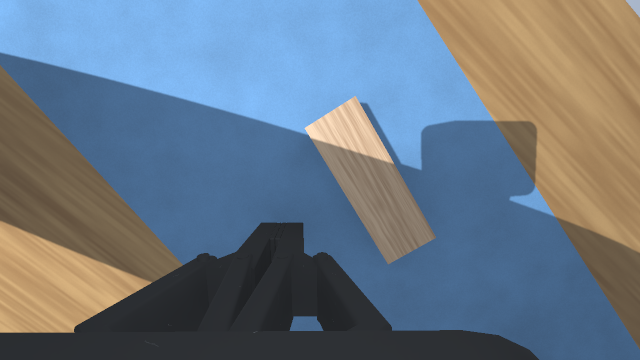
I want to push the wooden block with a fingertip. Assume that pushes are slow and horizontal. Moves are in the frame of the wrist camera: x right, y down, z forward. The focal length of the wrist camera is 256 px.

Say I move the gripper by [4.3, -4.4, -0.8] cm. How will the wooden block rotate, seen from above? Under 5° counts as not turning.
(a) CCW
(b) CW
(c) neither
b

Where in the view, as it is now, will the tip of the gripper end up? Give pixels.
[359, 161]
